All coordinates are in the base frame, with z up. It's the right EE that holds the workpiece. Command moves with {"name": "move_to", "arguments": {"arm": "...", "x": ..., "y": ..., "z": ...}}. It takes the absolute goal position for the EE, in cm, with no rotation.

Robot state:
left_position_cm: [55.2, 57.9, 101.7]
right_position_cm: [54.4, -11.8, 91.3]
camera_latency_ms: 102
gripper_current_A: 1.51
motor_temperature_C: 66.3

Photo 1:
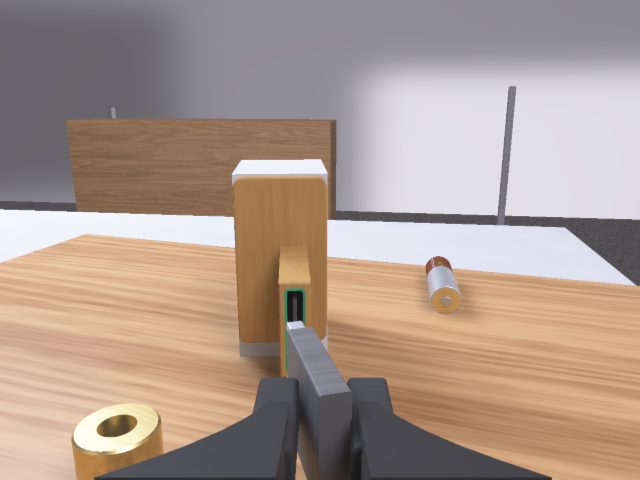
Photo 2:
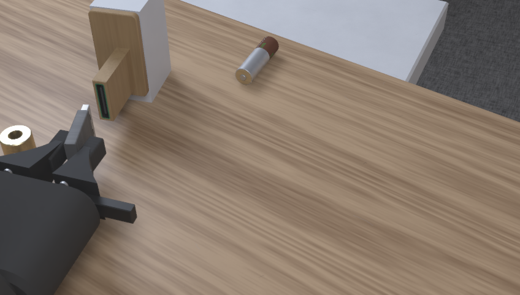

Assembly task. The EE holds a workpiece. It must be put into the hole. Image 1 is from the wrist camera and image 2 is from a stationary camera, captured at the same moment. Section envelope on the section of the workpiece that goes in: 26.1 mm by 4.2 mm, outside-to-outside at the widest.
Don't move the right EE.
{"name": "move_to", "arguments": {"arm": "right", "x": 54.4, "y": -11.8, "z": 91.3}}
